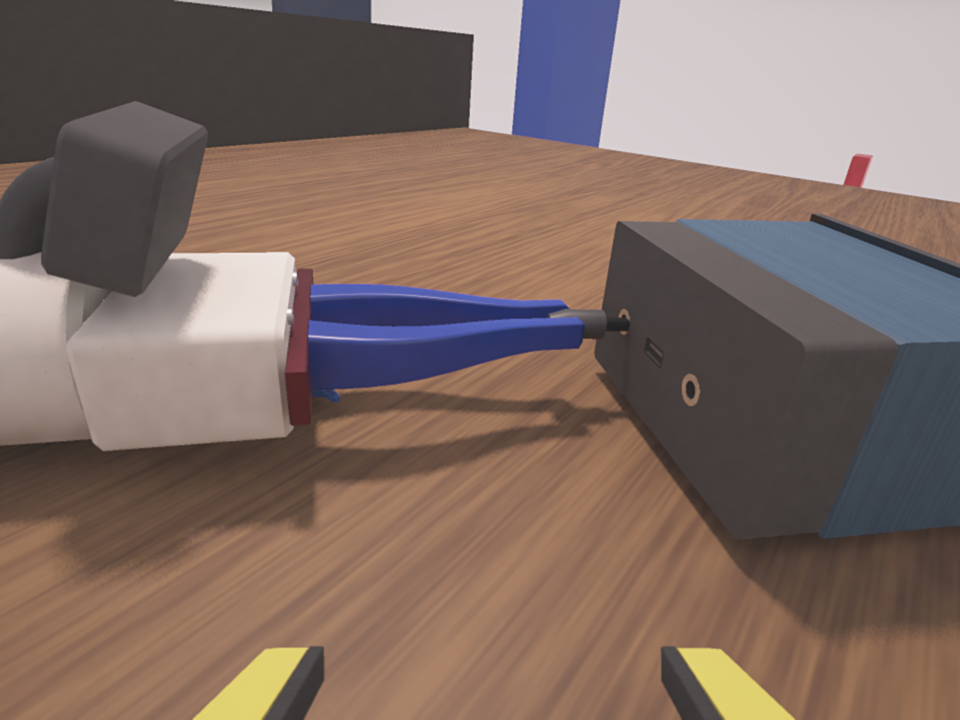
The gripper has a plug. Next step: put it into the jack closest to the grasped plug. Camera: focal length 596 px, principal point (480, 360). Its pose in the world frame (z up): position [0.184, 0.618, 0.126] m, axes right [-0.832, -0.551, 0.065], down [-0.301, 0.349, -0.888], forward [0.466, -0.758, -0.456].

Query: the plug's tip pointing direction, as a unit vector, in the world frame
[-0.75, -0.66, -0.01]
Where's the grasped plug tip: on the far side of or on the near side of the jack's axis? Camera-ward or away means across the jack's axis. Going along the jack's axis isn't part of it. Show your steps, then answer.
Tip at (627, 324), jack at (623, 321)
Gap along the axis ≈ 0.2 mm
Pushed straight in, it lands at (628, 324)
Its miss has a component of 4.6 px to the near side
Scale that way ≈ 1.1 px/mm
Offset = 4.6 / 1.1 = 4.2 mm
=> Near side
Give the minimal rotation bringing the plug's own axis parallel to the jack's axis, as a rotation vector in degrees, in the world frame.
[0, 0, 3]
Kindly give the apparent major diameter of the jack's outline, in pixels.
15 px
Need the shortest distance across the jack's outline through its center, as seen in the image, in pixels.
7 px
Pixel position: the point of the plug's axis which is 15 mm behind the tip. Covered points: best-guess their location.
(591, 324)
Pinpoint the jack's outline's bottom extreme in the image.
(623, 329)
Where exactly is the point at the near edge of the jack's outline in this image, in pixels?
(627, 321)
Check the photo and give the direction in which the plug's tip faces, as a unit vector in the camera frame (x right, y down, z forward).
[0.99, 0.00, 0.16]
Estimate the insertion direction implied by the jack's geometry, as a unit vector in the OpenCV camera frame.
[0.98, -0.03, 0.19]
